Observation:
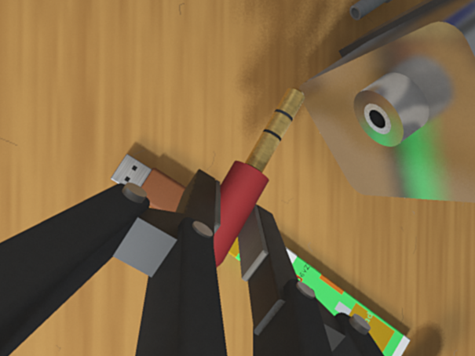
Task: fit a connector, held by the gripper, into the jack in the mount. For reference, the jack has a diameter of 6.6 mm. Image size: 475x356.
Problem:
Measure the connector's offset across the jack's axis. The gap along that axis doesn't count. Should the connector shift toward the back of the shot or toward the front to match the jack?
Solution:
Toward the front
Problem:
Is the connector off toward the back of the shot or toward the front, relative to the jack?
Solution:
Toward the back
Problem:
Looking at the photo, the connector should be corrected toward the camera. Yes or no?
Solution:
Yes
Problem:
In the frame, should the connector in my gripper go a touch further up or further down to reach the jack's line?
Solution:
down
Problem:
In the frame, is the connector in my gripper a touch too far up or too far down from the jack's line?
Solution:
up
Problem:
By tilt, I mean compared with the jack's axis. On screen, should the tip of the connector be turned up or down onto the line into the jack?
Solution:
down
